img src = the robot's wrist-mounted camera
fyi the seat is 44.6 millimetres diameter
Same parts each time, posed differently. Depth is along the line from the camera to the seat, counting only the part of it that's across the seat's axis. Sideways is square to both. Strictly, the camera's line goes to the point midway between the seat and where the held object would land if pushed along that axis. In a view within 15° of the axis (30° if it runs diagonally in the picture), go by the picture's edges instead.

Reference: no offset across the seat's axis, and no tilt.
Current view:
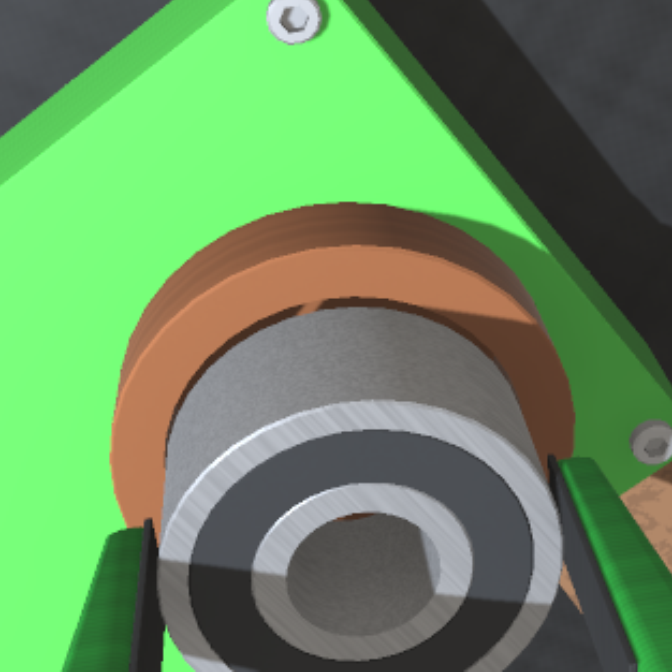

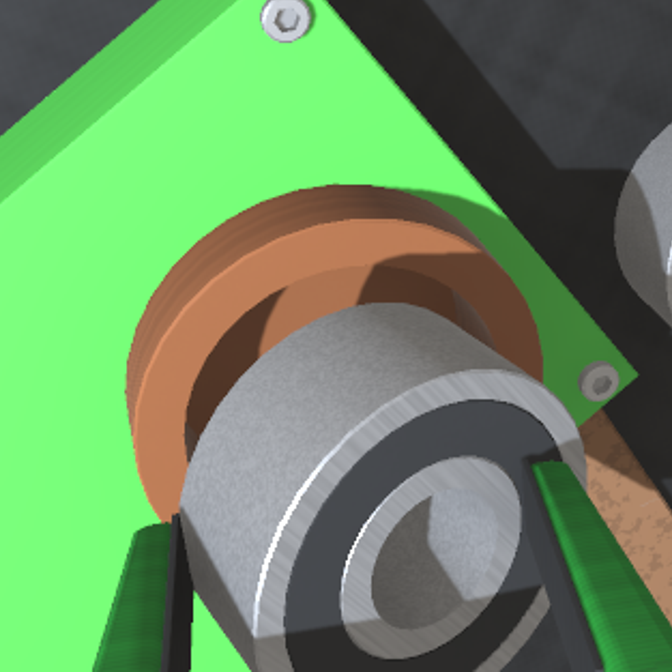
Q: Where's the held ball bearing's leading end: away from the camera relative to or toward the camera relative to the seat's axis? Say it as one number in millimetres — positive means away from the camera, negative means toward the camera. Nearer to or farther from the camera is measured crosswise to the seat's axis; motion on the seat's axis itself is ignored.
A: -5
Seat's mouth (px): [348, 413]

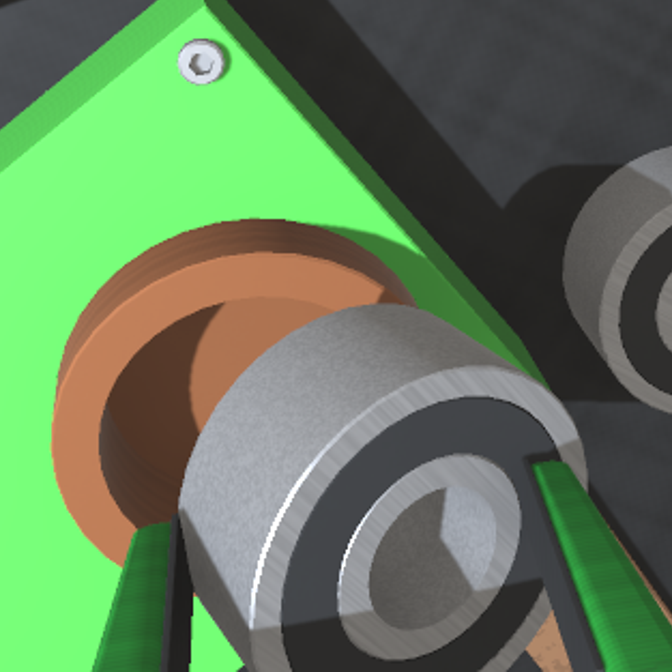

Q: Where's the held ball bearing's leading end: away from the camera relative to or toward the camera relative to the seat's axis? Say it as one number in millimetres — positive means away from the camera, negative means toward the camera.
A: -10
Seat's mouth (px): [257, 436]

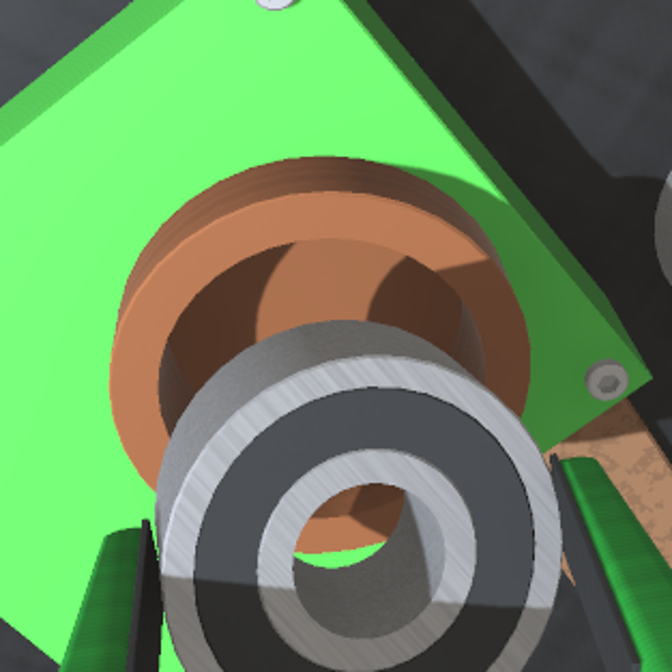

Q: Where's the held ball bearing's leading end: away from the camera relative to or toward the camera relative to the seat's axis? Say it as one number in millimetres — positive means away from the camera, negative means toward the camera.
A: 3

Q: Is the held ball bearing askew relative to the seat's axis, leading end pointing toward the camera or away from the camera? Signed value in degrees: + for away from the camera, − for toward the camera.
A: 18
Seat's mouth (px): [323, 385]

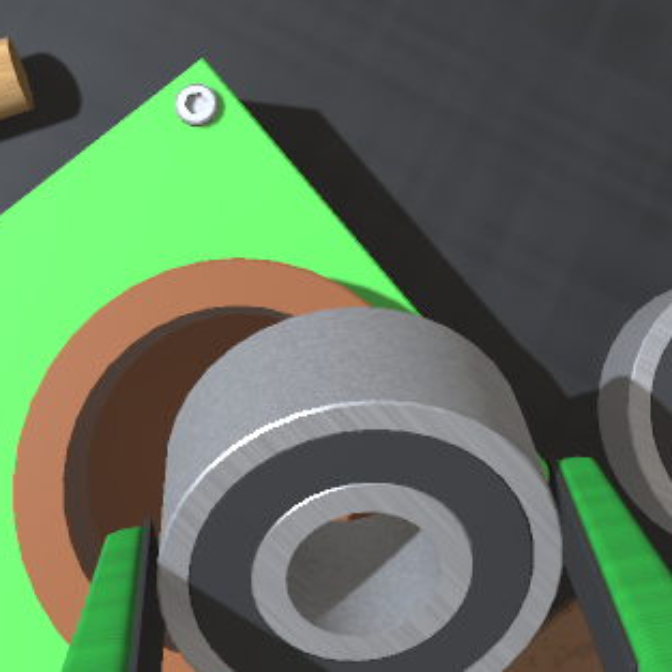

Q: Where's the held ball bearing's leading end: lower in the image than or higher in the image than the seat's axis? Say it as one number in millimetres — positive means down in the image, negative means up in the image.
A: -2

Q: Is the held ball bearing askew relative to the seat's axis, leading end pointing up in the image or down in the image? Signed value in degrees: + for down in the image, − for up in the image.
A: -34
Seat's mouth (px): [234, 477]

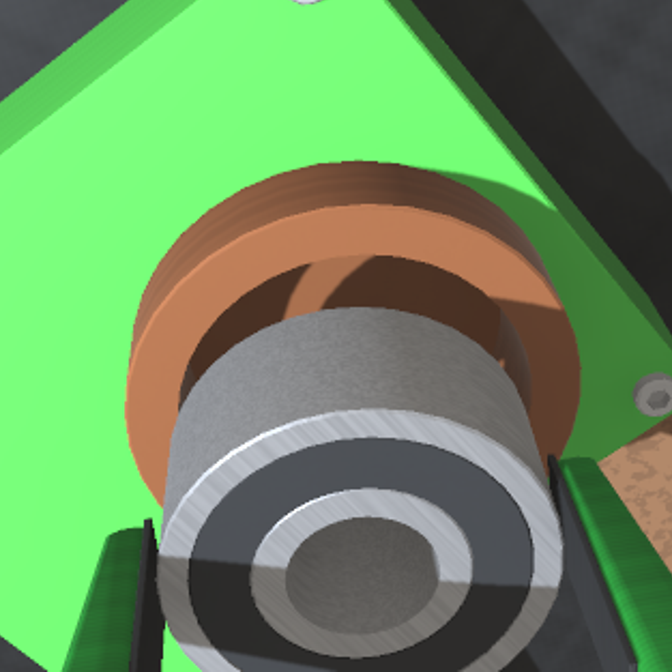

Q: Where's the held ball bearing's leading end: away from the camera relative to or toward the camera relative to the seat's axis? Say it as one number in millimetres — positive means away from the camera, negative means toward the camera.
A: 3

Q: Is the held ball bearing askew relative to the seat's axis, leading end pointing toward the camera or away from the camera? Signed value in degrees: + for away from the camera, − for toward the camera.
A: 0
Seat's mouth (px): [357, 408]

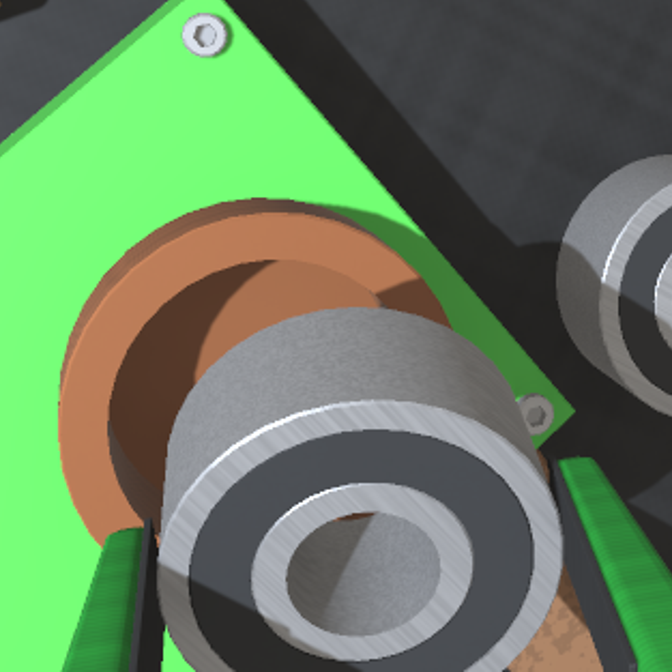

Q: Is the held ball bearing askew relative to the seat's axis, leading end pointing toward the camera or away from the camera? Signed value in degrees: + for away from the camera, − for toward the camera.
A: -11
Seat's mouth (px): [270, 416]

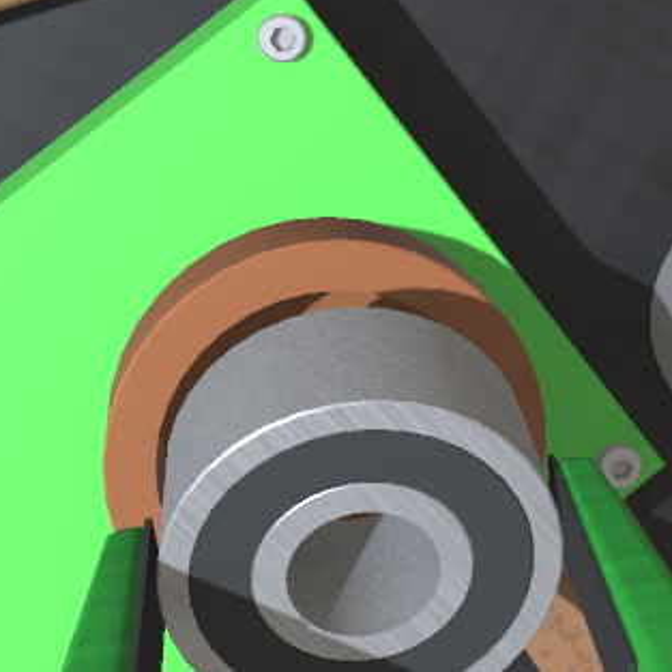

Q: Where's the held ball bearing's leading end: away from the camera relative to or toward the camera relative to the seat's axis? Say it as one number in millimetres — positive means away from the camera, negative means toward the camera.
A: -2

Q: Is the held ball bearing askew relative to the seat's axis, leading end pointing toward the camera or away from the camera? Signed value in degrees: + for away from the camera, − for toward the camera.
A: -11
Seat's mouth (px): [331, 458]
